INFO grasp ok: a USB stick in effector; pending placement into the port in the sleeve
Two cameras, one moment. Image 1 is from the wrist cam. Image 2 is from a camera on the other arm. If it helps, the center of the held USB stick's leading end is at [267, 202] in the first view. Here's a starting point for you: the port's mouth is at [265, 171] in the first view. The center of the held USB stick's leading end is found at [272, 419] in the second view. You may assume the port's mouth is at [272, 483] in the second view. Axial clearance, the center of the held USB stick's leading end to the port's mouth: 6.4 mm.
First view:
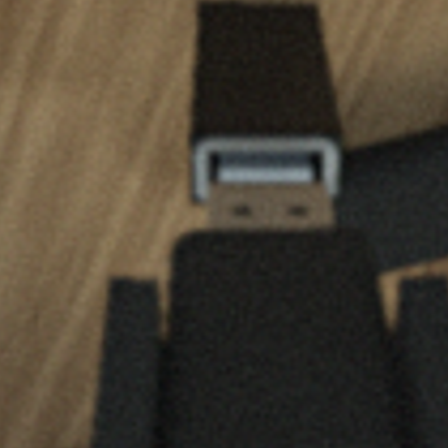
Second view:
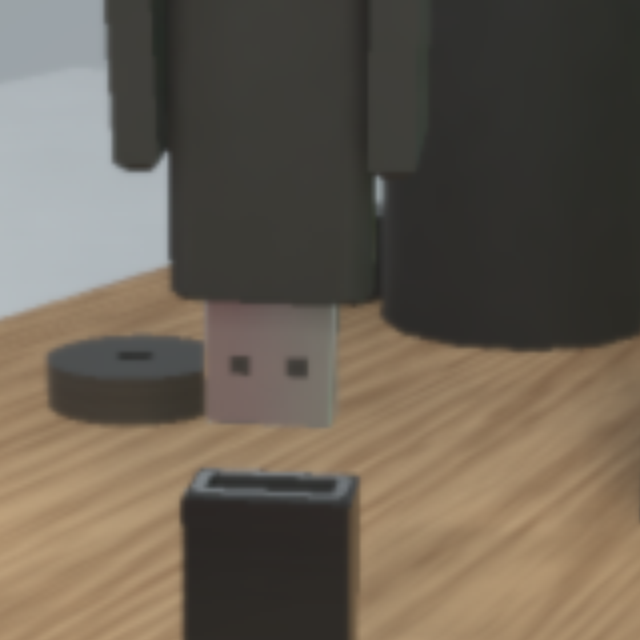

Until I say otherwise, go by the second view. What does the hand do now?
It's lined up and straight, so guide it straight in.
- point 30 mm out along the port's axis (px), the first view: [275, 340]
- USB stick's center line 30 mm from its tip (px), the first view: [279, 388]
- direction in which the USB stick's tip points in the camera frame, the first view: [0.00, -0.31, 0.95]
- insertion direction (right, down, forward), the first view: [0.00, -0.31, 0.95]
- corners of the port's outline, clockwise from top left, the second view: [212, 473], [339, 478], [333, 494], [203, 488]
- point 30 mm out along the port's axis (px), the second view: [272, 167]
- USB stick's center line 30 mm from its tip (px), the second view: [272, 96]
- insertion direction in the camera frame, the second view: [-0.01, 0.95, 0.30]
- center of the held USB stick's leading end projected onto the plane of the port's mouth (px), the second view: [272, 483]
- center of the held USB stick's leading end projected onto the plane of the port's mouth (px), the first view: [265, 172]
